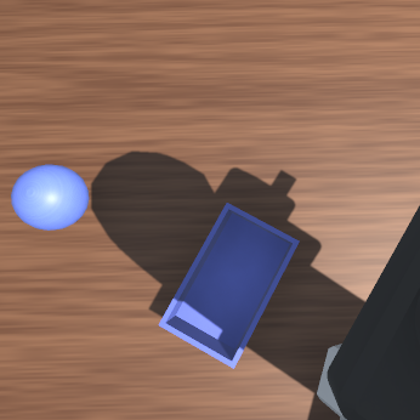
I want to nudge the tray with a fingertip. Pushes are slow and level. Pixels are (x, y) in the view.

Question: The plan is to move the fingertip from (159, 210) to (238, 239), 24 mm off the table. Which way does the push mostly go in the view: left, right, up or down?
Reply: right

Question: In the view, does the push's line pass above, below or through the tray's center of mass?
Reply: Above it

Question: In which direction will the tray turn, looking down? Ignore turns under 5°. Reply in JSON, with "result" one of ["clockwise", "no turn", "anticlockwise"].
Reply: {"result": "clockwise"}
